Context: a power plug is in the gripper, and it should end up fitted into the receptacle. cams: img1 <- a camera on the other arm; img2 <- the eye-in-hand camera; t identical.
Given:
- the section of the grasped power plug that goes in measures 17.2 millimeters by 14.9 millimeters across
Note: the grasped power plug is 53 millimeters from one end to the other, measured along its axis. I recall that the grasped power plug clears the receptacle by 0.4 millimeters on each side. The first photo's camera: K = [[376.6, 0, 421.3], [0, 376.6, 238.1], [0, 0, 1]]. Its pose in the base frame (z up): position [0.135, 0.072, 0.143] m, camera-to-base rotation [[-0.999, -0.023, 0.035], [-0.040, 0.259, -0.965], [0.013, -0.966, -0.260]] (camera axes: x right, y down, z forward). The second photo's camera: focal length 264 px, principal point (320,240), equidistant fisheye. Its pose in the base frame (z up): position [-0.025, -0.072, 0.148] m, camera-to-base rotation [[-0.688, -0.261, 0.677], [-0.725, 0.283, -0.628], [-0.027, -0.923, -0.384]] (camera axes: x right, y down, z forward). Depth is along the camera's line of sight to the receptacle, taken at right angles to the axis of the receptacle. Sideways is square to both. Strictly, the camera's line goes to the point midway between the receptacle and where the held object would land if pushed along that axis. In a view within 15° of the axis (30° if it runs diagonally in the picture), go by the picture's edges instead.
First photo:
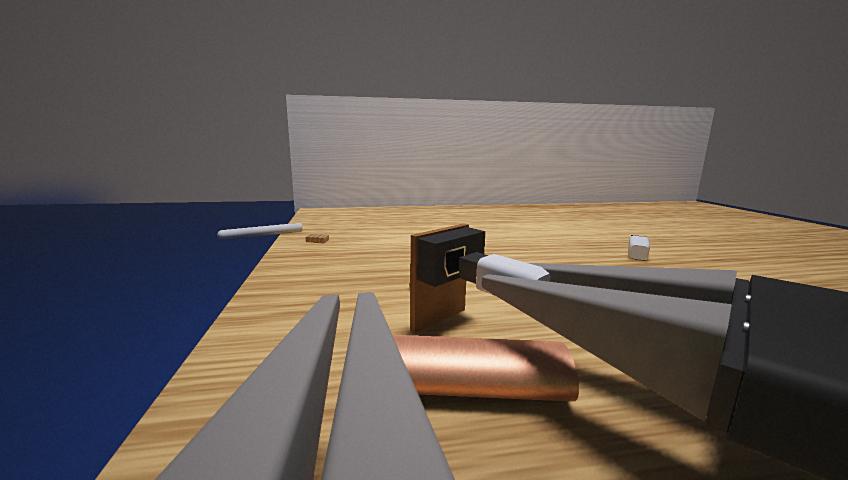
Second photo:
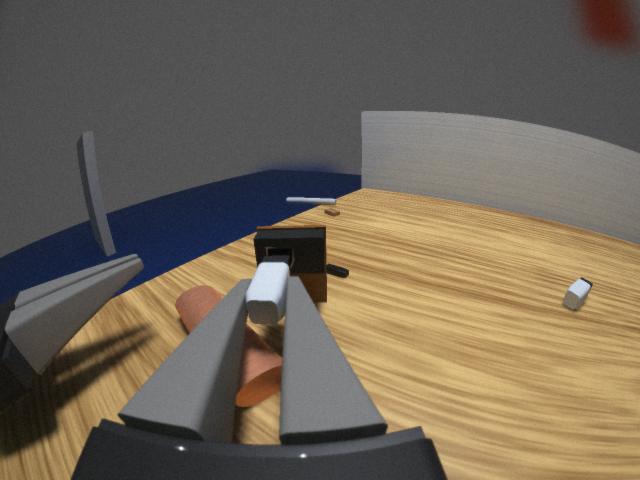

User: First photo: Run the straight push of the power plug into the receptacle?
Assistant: Yes. It's lined up and straight, so guide it straight in.

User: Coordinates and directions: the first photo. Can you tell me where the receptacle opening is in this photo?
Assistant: (454,261)

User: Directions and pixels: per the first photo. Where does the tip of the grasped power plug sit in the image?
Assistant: (467,265)

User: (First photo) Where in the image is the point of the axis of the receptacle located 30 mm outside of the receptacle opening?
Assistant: (491,273)

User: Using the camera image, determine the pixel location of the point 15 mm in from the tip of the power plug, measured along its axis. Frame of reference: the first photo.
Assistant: (486,271)

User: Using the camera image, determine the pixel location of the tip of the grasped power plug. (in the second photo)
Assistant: (278,265)

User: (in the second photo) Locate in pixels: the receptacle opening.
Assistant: (280,258)

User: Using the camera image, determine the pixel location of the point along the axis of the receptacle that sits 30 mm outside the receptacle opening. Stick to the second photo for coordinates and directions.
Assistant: (273,279)

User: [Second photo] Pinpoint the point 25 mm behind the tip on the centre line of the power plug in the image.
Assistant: (271,284)

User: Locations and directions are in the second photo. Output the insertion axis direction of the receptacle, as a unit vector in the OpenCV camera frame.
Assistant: [0.01, -0.38, 0.92]

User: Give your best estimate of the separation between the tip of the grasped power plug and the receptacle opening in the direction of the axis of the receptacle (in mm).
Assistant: 10.8

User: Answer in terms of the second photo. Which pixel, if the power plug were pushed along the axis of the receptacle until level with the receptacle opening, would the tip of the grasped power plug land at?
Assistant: (280,258)

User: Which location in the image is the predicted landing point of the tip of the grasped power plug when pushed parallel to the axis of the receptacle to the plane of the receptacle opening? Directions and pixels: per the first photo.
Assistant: (454,261)
